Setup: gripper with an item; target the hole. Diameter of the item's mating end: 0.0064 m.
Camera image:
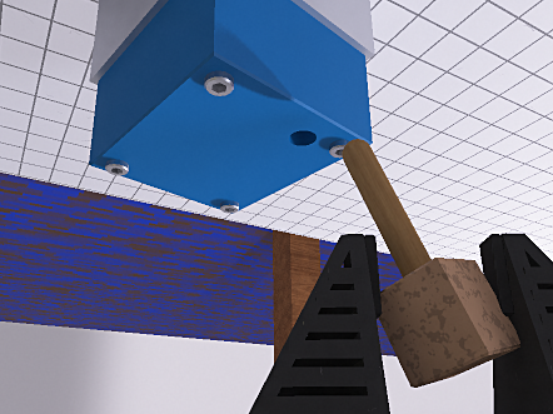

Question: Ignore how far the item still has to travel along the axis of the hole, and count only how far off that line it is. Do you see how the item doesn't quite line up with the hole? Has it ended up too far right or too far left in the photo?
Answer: It's ended up too far right.
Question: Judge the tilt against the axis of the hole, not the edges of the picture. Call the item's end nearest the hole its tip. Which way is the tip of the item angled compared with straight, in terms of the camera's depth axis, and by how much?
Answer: Away from the camera, 1.8°
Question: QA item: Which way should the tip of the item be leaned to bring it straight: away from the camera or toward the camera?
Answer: The tip should be leaned 1.8° toward the camera.
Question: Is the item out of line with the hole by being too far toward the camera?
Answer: Yes
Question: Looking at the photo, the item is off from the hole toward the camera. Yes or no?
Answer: Yes
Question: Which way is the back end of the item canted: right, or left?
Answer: It's canted right.
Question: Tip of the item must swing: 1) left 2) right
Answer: 2
